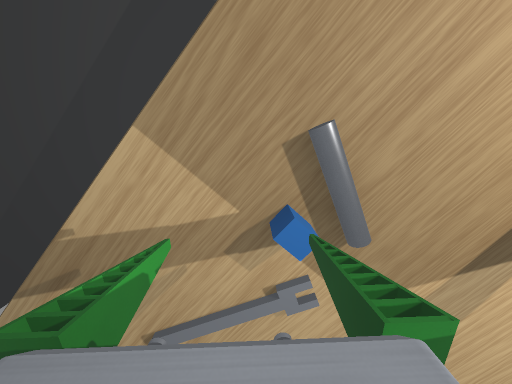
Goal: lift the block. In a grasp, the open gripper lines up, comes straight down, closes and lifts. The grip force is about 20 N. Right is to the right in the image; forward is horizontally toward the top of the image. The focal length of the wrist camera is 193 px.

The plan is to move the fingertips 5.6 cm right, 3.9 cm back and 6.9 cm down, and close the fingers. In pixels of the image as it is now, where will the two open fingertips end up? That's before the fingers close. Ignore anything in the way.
(250, 240) and (337, 237)

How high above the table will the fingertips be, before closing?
1.1 cm

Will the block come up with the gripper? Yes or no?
No

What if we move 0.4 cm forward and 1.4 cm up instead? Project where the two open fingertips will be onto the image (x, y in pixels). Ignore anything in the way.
(160, 249) and (316, 244)

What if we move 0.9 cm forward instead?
(168, 231) and (310, 227)

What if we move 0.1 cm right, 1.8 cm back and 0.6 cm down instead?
(178, 259) and (306, 255)

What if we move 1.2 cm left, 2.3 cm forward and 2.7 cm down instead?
(165, 199) and (287, 195)
